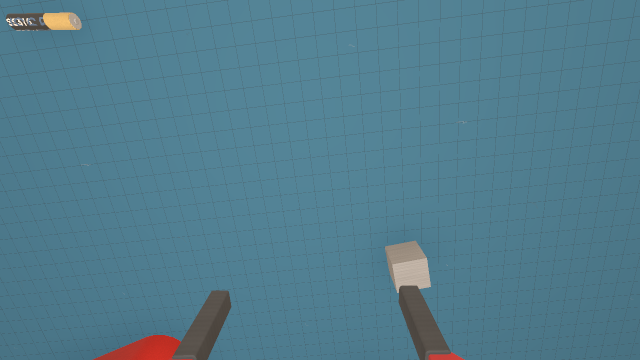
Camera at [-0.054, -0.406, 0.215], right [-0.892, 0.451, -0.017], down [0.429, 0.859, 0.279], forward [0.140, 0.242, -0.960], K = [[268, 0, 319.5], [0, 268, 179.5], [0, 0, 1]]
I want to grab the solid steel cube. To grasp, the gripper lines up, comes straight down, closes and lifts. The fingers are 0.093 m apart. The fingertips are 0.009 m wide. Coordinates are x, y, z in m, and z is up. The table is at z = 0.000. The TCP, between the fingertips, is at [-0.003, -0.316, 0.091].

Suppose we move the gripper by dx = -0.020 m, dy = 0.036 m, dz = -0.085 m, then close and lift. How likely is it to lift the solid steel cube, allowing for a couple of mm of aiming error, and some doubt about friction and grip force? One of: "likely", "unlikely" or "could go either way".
unlikely
